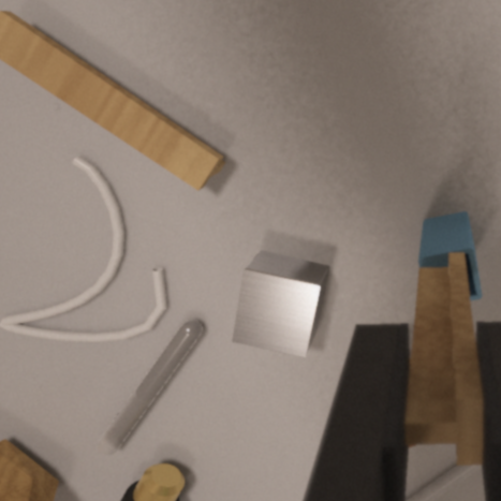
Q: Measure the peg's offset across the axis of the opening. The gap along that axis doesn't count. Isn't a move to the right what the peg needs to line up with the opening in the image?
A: Yes
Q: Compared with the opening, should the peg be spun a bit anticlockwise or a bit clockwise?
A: anticlockwise
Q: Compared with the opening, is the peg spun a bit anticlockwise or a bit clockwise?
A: clockwise
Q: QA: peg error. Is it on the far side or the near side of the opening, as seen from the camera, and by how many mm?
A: Near side, 2 mm
